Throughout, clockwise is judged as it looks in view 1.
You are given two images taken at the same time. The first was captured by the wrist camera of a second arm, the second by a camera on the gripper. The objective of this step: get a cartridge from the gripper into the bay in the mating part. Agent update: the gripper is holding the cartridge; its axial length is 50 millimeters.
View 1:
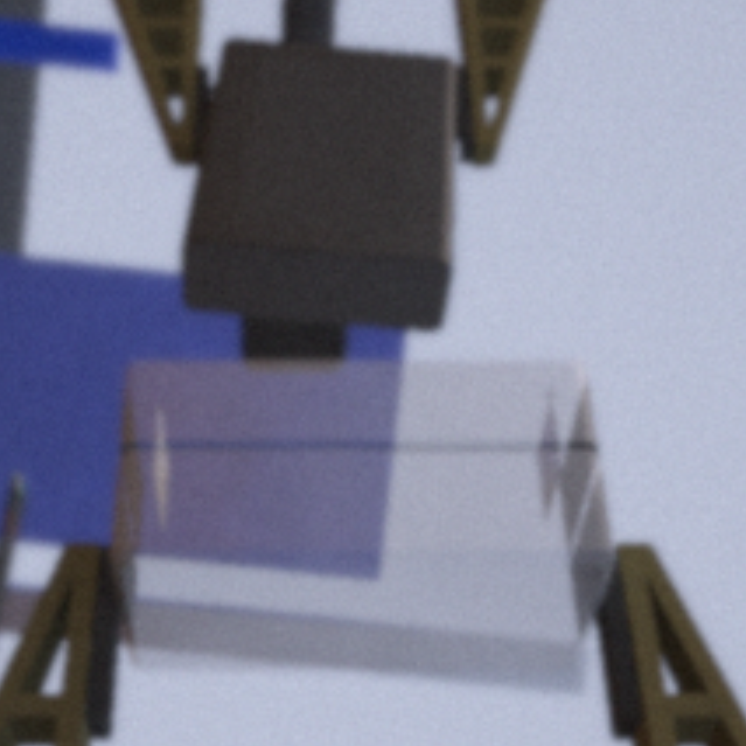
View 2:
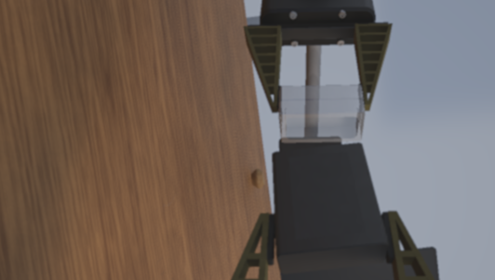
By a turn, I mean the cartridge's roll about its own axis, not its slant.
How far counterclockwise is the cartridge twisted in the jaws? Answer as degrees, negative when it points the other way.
-3

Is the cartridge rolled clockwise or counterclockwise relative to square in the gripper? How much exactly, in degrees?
clockwise, 3°

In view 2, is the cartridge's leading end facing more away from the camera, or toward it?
away
